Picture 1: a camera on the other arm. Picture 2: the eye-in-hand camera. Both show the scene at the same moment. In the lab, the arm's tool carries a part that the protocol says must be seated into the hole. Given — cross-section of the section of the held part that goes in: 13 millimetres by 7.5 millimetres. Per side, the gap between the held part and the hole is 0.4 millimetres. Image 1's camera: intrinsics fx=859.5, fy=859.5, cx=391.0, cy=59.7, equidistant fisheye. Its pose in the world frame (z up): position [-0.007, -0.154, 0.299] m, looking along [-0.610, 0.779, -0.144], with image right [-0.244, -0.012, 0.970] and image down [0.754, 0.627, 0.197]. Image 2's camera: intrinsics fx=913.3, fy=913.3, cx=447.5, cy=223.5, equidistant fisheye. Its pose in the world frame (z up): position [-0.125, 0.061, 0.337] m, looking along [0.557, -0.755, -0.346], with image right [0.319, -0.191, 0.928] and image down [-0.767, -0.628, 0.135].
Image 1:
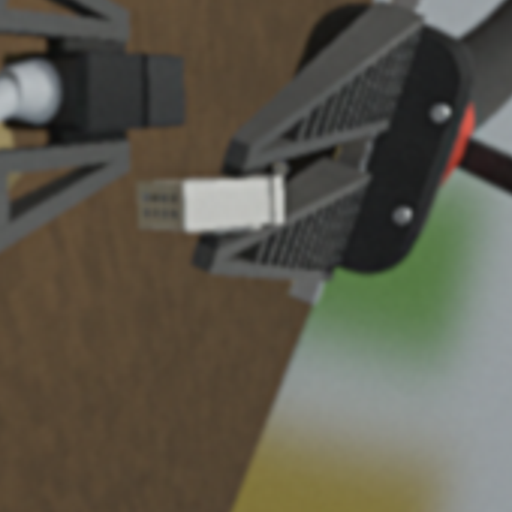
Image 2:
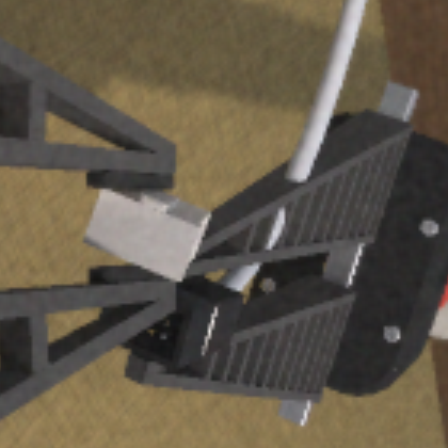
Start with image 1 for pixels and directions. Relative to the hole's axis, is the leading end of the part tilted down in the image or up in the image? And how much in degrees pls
Up, 4.3°
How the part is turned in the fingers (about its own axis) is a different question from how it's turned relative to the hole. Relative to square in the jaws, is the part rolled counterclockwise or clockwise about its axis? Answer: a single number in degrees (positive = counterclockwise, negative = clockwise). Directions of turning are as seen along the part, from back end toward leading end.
-22.3
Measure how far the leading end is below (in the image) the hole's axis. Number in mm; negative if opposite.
18
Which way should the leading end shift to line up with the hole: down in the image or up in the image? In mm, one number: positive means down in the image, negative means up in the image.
-18
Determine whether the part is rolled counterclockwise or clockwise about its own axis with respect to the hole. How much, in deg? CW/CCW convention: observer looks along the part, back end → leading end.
Clockwise, 3.4°
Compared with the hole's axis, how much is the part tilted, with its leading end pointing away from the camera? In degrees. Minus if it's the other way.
17.3
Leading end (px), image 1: (159, 205)
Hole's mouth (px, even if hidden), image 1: (141, 91)
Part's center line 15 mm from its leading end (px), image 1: (229, 201)
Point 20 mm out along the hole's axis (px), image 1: (208, 90)
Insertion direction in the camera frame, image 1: [-0.34, -0.03, -0.94]
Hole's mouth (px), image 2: (142, 322)
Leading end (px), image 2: (165, 219)
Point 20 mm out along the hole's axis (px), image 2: (78, 342)
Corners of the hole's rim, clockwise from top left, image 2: (114, 284), (184, 315), (171, 361), (102, 330)
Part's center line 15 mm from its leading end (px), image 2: (148, 230)
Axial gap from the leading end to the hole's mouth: 4 mm
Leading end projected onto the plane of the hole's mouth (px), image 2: (175, 218)
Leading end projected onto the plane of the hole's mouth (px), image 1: (146, 208)
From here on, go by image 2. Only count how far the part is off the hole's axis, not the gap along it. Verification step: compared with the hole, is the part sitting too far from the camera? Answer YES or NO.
NO
